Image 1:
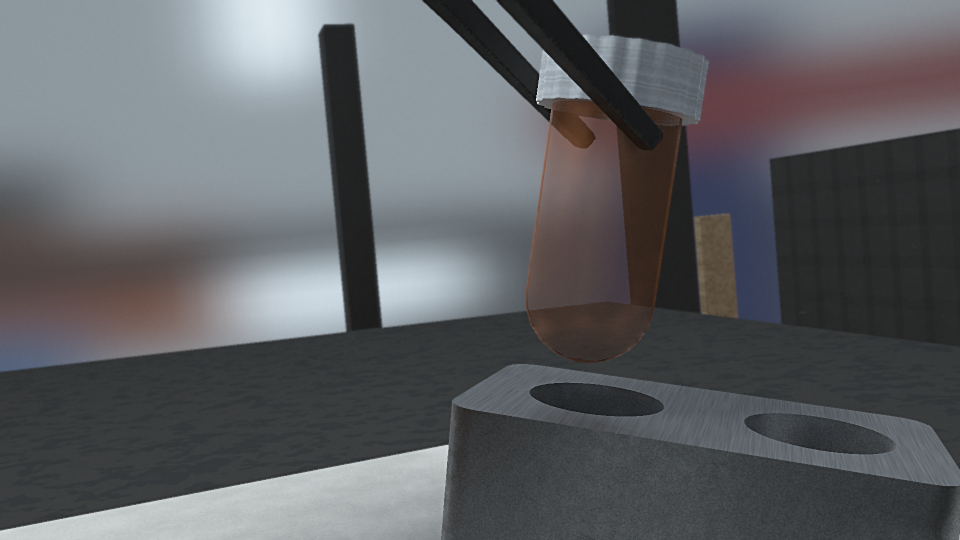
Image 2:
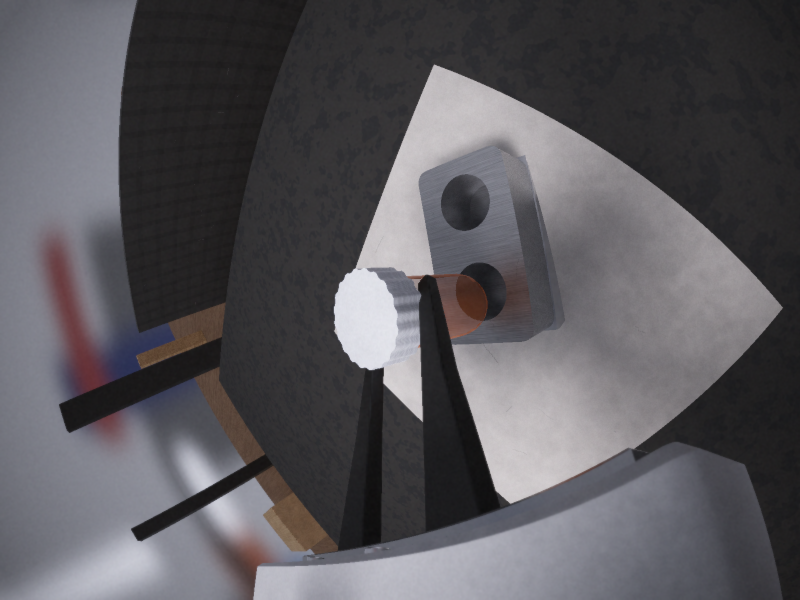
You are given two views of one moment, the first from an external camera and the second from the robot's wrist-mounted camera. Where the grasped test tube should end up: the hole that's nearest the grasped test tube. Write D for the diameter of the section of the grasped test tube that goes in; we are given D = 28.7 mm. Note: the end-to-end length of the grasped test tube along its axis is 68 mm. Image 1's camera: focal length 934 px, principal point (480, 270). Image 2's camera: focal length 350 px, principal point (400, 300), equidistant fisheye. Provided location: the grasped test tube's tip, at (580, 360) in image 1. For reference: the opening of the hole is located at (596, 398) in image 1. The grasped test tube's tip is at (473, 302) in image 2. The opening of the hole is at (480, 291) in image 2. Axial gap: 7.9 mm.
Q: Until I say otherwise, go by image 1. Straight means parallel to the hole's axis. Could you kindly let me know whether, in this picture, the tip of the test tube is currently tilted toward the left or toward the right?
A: The tip is tilted toward the left.

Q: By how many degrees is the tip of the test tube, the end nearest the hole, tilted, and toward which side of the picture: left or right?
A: 3° to the left
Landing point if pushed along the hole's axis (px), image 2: (481, 300)
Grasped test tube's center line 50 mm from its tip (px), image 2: (400, 313)
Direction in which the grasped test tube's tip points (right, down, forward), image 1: [-0.14, 0.99, 0.07]

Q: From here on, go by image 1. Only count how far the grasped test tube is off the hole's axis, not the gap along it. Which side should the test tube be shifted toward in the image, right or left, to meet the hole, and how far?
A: Right, 4.3 mm
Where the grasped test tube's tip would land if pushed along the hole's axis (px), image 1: (577, 395)

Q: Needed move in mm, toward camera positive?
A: 1.0 mm

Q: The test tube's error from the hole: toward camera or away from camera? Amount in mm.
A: Away from camera, 1.0 mm.
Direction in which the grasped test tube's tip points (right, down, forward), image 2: [0.71, -0.08, 0.70]
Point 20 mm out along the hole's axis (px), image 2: (459, 296)

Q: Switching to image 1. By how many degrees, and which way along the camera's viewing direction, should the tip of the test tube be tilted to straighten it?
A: 2° away from the camera

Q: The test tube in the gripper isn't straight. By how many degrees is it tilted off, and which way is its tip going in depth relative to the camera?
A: 2°, tip toward the camera
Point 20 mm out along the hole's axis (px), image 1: (604, 309)
